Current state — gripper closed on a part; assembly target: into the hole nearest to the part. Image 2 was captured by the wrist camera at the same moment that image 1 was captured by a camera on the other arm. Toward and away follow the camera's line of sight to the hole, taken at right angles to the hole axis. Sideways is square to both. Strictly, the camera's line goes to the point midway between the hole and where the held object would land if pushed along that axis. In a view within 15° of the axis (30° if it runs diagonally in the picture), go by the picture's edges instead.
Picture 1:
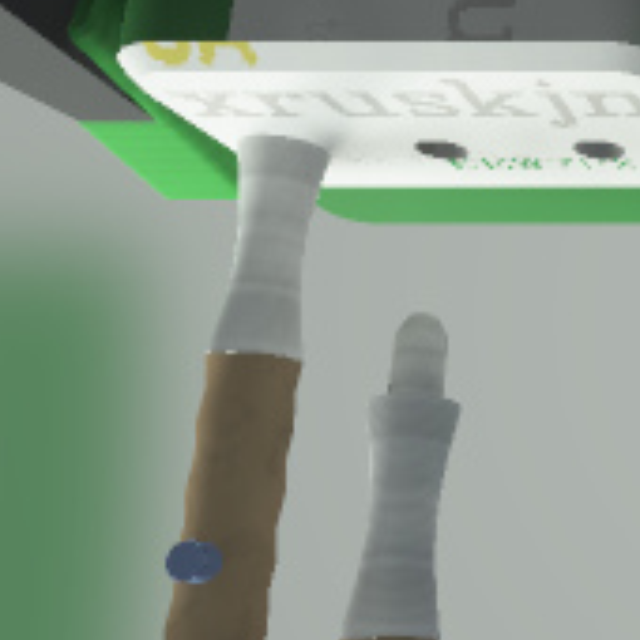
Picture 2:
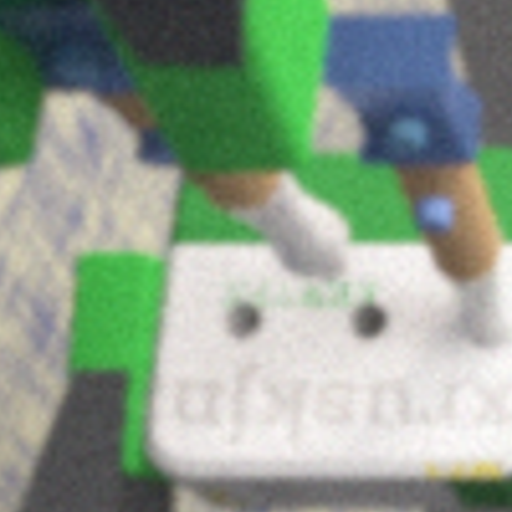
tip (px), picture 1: (423, 317)
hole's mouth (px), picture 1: (442, 150)
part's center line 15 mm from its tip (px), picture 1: (405, 489)
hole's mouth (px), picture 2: (368, 321)
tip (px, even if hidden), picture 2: (335, 266)
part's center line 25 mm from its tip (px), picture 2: (250, 181)
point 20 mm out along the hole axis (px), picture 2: (324, 247)
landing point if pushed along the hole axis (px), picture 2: (368, 321)
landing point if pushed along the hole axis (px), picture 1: (441, 149)
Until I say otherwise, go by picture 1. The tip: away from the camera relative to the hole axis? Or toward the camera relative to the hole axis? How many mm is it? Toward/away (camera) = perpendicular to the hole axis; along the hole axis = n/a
0 mm
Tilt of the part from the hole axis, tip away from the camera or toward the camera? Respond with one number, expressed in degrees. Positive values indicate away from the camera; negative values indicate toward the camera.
7
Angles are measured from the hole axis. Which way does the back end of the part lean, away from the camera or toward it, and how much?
Toward the camera, 7 degrees.
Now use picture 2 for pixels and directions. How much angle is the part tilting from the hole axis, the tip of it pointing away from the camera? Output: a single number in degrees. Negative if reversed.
4
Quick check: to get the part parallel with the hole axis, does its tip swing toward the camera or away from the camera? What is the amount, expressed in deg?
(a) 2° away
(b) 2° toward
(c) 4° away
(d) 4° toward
d
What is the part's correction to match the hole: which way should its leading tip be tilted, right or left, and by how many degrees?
Left, 6 degrees
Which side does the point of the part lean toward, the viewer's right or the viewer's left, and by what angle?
The viewer's right, 6°
